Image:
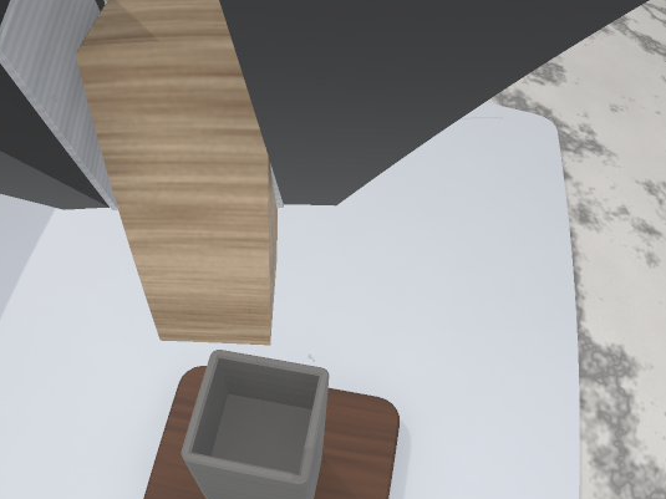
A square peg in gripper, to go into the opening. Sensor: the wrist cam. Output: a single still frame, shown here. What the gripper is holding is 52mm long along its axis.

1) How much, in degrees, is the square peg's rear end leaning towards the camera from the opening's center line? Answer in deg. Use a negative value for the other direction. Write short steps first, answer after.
If it were straight, the square peg would be seen about 36° from end-on
It's seen about 35° from end-on
Its rear end leans 36 - 35 = 1° closer to the camera, so its tip points farther from the camera
=> 1
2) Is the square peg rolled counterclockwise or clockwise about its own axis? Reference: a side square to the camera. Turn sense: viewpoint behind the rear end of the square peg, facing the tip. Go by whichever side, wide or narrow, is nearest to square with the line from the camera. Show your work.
Across its tip, its midline runs from (171, 296) to (270, 300)
Square to the camera, that would run from (171, 305) to (270, 291)
So it's rolled about 13° clockwise
=> clockwise
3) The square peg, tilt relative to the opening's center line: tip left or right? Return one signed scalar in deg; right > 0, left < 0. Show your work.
Tip at (220, 298)
30 mm back along its center line: (202, 160)
If it were straight, that would be at (194, 158)
The difference has a component of 8.1 px right
At about 8.25 px/mm, that's 8.1 / 8.25 = 1.0 mm
Its rear end leans asin(1.0 / 30) = 2° that way, so its tip points left
=> -2
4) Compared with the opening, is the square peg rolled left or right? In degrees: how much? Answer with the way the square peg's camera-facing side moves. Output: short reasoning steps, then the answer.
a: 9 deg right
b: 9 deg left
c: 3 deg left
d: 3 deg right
Across its tip, its midline runs from (171, 296) to (270, 300)
Matched to the opening, that would run from (173, 289) to (269, 307)
So it's rolled about 9° right
=> a
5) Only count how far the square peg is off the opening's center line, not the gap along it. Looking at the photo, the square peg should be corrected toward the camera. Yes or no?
Yes
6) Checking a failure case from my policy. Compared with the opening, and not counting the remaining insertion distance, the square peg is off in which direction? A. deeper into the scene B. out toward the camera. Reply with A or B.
A
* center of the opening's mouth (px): (256, 412)
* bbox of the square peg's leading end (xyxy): [164, 257, 274, 344]
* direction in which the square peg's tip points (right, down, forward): [-0.07, 0.44, 0.90]
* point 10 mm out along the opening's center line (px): (252, 388)
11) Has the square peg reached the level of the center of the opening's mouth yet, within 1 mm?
no
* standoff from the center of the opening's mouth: 19.8 mm
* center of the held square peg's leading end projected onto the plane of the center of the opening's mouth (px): (233, 357)
